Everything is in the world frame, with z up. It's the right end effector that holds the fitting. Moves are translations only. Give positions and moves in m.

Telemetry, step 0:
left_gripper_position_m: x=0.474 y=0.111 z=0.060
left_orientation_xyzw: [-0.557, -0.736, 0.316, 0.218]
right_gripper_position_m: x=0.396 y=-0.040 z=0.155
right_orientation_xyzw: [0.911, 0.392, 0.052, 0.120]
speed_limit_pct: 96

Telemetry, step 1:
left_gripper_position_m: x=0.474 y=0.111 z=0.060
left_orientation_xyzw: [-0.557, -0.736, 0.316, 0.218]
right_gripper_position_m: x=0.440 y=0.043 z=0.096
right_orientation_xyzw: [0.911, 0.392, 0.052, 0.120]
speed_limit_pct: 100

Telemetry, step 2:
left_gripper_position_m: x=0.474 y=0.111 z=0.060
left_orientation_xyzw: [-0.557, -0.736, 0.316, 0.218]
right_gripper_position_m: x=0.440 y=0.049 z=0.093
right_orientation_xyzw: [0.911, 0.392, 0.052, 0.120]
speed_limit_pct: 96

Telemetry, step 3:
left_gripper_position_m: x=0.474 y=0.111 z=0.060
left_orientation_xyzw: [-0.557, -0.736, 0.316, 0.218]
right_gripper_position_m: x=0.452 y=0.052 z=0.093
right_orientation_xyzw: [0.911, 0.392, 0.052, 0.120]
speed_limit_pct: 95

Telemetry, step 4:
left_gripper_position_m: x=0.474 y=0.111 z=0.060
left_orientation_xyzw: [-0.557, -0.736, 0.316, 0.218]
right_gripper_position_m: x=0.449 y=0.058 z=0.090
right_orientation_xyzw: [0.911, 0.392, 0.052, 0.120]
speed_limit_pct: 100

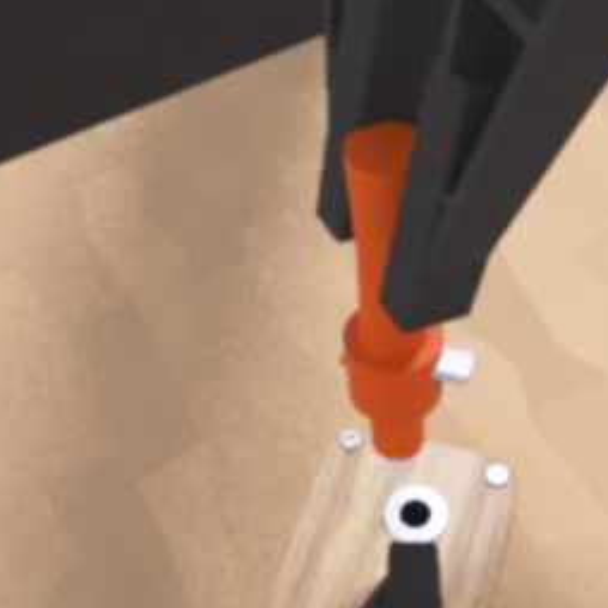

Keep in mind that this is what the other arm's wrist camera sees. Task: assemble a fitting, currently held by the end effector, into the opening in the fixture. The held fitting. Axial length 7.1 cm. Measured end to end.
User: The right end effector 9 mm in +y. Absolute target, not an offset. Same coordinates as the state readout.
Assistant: x=0.449 y=0.067 z=0.090
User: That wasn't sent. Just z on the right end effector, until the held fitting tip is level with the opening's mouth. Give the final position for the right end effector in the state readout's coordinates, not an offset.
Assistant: x=0.449 y=0.058 z=0.065
